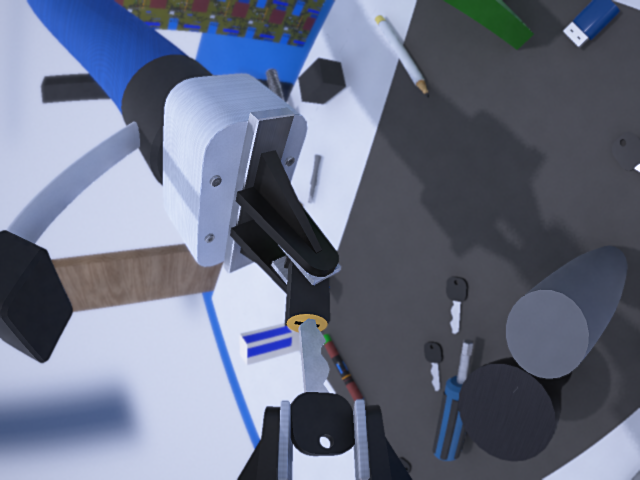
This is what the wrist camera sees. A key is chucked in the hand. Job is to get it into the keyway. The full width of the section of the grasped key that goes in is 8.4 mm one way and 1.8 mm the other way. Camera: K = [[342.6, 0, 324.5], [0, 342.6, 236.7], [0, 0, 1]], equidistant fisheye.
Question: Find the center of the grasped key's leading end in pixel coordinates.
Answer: (310, 320)

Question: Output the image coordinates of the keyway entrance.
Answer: (307, 324)

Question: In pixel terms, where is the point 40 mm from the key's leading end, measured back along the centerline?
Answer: (324, 438)

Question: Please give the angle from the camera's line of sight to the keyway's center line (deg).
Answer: 61°

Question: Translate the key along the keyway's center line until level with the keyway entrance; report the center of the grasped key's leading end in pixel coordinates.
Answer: (310, 313)

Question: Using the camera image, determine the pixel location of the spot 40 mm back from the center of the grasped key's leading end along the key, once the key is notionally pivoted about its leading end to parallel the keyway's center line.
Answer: (309, 441)

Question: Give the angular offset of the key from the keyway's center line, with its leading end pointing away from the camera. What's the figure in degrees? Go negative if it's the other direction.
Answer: 5

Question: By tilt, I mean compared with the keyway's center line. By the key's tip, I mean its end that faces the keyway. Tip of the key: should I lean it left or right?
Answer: Right.

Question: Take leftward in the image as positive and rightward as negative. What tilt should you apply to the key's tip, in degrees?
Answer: -6°

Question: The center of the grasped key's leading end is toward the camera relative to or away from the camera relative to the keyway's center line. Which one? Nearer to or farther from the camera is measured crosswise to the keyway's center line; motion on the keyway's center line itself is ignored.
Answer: toward

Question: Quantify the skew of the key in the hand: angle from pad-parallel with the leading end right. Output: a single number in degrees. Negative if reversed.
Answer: -6

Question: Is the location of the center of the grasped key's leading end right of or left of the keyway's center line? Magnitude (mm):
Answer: right, 1.2 mm

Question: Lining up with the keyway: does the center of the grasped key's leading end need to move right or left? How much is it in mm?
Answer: left, 1.2 mm

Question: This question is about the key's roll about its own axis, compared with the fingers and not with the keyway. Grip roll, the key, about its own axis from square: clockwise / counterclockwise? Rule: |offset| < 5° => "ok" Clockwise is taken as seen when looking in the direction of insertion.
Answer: clockwise
